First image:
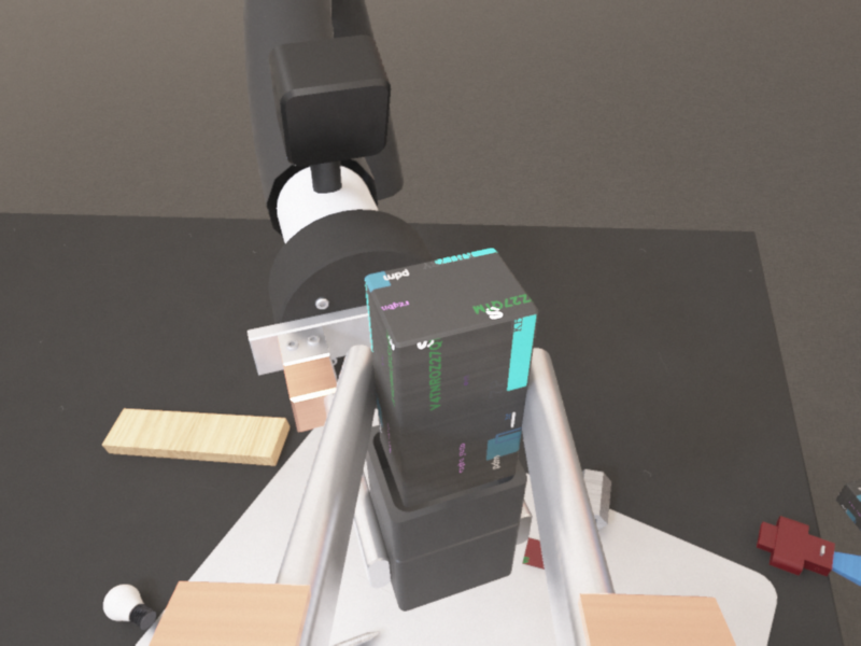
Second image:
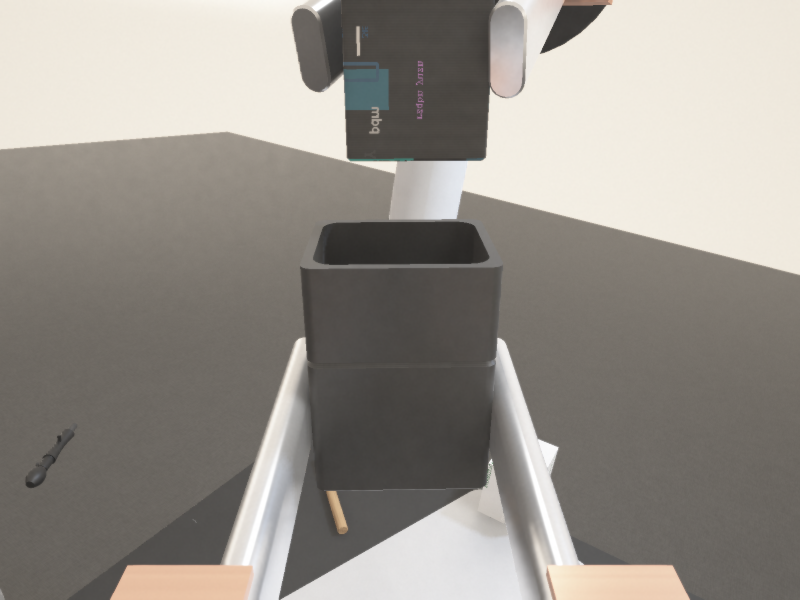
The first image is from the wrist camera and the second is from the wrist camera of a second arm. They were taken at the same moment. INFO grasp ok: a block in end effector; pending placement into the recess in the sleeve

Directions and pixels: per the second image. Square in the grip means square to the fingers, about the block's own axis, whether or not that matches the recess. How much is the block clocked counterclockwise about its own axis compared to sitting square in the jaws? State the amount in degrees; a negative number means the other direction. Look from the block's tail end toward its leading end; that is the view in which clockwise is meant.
21
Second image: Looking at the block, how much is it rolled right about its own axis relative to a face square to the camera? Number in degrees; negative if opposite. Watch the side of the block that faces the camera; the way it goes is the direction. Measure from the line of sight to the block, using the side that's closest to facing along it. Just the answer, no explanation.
3
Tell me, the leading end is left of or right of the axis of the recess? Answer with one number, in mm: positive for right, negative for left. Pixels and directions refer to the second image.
3
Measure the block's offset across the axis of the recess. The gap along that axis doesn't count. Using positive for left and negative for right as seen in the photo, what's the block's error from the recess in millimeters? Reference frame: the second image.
-3 mm
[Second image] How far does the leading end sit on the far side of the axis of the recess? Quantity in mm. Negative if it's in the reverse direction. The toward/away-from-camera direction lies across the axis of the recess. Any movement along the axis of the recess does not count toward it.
11
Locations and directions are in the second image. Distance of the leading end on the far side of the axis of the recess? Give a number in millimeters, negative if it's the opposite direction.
11
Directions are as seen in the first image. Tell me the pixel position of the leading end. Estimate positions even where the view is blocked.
(446, 456)
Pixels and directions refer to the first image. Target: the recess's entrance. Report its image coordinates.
(442, 454)
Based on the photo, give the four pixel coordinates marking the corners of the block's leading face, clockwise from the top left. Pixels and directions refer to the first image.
(382, 439), (481, 411), (513, 474), (406, 506)
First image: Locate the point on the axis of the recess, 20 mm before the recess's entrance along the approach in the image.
(443, 406)
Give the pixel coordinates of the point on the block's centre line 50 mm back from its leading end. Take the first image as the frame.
(449, 293)
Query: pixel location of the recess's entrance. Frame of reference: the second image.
(400, 240)
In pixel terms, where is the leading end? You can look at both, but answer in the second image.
(414, 151)
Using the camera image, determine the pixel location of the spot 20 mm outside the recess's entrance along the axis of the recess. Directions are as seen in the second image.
(400, 139)
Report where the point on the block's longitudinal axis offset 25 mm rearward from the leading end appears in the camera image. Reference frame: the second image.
(415, 19)
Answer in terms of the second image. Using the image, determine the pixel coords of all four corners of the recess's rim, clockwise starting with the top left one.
(324, 222), (472, 221), (492, 263), (310, 265)
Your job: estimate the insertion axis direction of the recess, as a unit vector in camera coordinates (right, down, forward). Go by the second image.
[0.00, 0.91, 0.41]
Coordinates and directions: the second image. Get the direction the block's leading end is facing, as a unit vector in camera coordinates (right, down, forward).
[0.00, 0.91, 0.41]
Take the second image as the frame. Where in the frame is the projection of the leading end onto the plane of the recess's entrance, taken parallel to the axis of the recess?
(413, 224)
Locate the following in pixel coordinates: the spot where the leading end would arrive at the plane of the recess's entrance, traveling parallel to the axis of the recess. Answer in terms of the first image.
(445, 493)
